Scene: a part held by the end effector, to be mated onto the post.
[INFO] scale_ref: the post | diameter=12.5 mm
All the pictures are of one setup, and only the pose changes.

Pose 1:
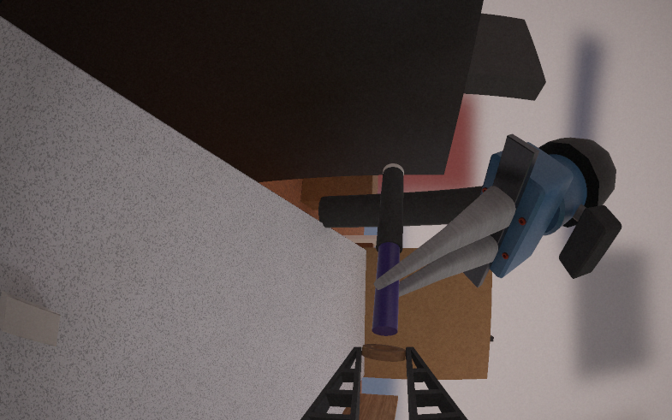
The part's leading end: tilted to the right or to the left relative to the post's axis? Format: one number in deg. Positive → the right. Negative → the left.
4

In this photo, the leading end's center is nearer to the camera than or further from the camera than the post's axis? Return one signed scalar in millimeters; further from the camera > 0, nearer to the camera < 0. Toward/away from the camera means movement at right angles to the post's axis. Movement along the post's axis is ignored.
4.2

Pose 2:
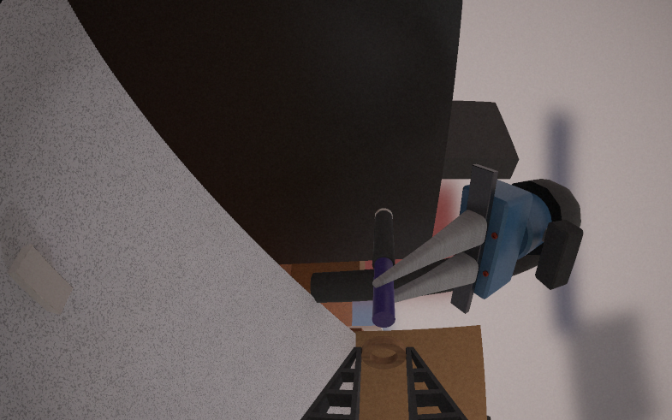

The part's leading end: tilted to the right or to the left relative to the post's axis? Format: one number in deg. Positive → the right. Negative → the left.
0

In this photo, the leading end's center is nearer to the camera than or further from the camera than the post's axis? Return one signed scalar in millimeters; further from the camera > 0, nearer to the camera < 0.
0.0

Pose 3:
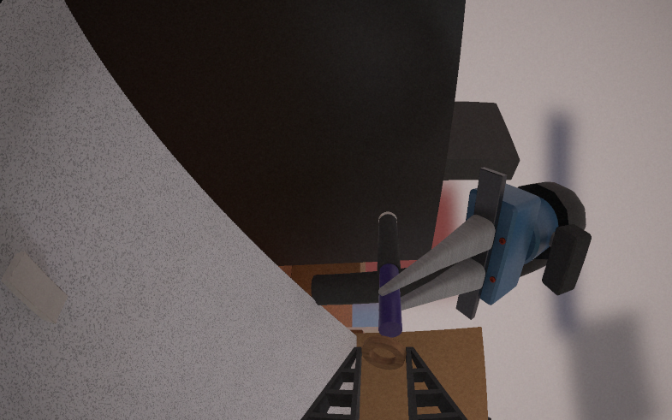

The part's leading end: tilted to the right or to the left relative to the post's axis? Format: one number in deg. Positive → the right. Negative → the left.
15

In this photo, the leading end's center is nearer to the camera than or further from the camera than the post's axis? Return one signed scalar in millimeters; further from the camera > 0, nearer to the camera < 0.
0.2

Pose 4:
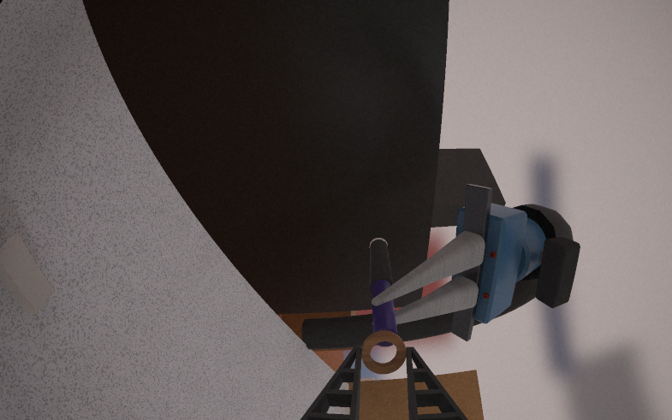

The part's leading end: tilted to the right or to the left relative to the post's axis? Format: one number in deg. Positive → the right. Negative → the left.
-5

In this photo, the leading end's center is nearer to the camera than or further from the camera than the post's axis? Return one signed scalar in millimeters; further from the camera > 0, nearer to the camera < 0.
3.2

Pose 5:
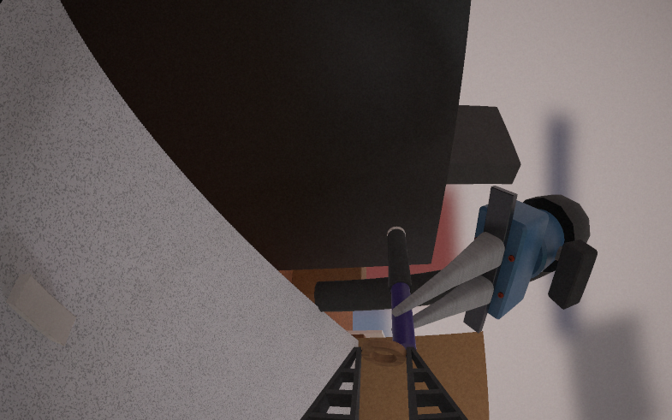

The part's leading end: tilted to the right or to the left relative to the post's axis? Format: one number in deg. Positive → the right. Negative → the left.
9

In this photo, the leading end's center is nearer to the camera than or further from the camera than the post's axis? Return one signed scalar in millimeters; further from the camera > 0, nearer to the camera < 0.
-10.5

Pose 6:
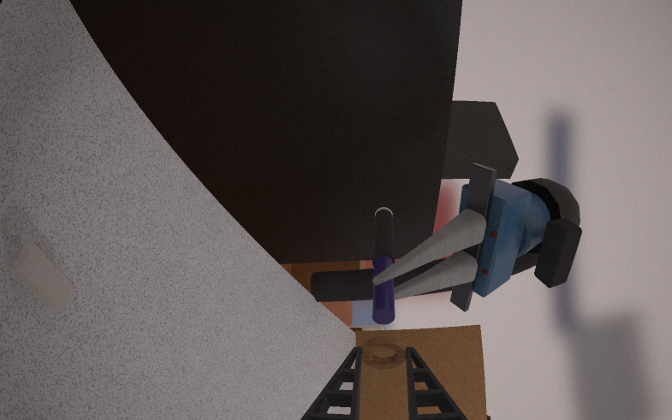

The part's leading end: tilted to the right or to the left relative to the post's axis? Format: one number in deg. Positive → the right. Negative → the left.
0

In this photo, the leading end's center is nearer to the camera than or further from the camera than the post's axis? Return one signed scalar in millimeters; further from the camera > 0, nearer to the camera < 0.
0.1

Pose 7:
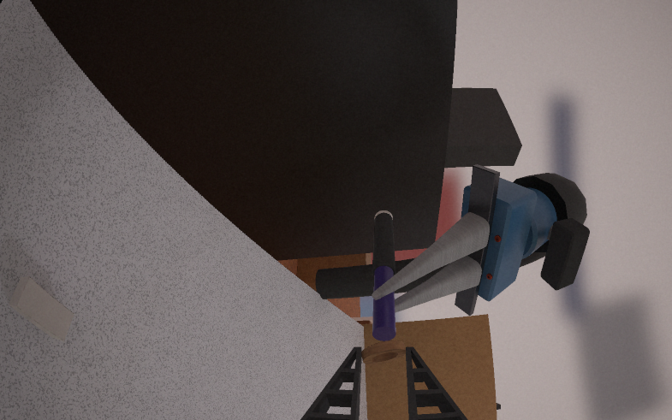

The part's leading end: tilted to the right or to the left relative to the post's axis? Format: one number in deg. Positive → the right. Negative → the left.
-13

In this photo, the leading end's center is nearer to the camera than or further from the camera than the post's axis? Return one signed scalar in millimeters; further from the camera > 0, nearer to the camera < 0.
-4.4
